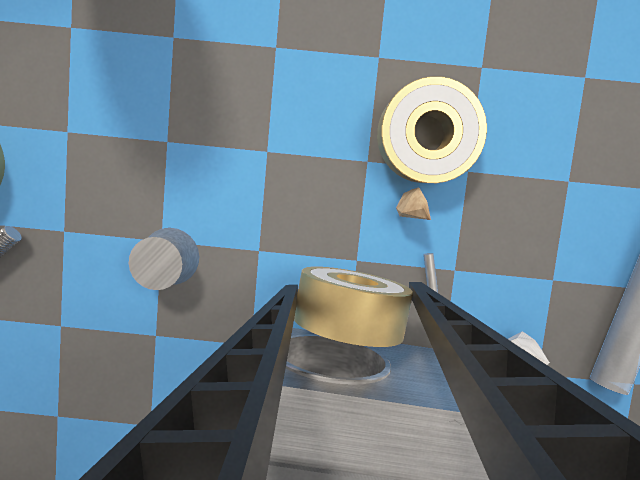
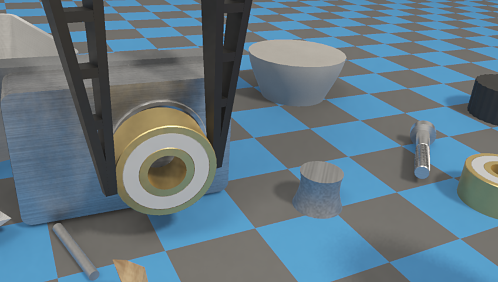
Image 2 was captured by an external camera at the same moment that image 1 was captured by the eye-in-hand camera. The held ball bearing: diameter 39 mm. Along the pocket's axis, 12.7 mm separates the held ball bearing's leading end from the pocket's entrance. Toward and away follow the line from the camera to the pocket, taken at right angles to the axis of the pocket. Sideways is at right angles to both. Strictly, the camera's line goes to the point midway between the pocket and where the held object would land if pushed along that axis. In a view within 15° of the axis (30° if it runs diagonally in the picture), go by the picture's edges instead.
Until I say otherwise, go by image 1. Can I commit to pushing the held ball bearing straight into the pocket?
Not yet. Swing the held ball bearing's rear end 2° left, pivoting on its leading end. Shift the held ball bearing 4.2 mm left and 4.7 mm farther from the camera. Then push it straight in.
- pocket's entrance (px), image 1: (331, 354)
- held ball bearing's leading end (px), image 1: (348, 326)
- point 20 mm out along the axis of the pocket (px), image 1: (339, 301)
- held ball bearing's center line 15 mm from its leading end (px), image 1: (356, 285)
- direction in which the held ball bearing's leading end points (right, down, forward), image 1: [-0.18, 0.98, 0.10]
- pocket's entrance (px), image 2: (160, 147)
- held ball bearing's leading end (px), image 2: (158, 151)
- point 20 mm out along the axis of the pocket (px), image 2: (172, 169)
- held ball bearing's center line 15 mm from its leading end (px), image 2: (166, 170)
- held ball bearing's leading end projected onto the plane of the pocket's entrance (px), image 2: (150, 138)
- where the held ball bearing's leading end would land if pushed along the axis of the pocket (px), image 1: (342, 361)
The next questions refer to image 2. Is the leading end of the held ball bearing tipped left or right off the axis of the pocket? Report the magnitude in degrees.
right, 3°
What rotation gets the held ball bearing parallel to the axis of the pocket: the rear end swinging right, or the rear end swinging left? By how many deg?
right, 3°
